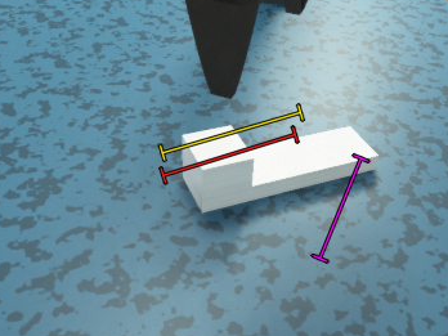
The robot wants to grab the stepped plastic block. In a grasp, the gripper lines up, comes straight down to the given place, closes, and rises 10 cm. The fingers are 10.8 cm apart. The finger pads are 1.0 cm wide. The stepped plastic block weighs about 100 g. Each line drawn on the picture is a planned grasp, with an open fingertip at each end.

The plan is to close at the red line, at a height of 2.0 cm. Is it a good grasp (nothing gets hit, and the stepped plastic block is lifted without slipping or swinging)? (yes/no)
yes
